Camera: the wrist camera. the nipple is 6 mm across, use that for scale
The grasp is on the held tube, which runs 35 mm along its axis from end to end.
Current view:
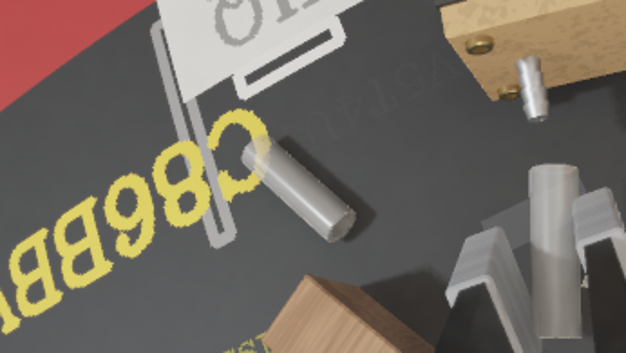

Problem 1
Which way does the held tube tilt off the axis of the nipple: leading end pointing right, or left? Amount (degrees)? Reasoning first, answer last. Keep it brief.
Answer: Leading end at (553, 169)
30 mm back along its center line: (556, 313)
If it were straight, that would be at (581, 311)
The difference has a component of 25.5 px left
At about 4.95 px/mm, that's 25.5 / 4.95 = 5.2 mm
Its rear end leans asin(5.2 / 30) = 10° that way, so its leading end points right
Answer: right, 10°
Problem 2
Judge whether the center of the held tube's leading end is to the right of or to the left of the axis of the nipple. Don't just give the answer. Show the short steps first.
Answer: Leading end at (553, 169), nipple at (539, 119)
Gap along the axis ≈ 11.8 mm
Pushed straight on, it lands at (543, 116)
Its miss has a component of 4.8 px right
Scale that way ≈ 4.71 px/mm
Offset = 4.8 / 4.71 = 1.0 mm
Answer: right
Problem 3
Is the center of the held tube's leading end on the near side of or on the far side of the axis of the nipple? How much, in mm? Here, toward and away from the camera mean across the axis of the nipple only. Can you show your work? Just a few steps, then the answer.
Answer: Leading end at (553, 169), nipple at (539, 119)
Gap along the axis ≈ 11.8 mm
Pushed straight on, it lands at (543, 116)
Its miss has a component of 1.7 px to the near side
Scale that way ≈ 1.51 px/mm
Offset = 1.7 / 1.51 = 1.1 mm
Answer: near side, 1.1 mm
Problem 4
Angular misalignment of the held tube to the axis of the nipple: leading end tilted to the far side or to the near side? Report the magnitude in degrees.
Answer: near side, 1°
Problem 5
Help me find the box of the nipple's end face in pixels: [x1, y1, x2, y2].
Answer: [528, 115, 549, 123]
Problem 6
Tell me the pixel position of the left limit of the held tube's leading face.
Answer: (529, 169)
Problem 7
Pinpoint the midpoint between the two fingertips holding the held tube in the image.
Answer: (556, 266)
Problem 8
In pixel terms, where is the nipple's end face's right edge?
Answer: (549, 117)
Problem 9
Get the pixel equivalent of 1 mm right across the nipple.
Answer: 4.7
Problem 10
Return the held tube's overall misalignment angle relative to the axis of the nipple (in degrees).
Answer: 10°
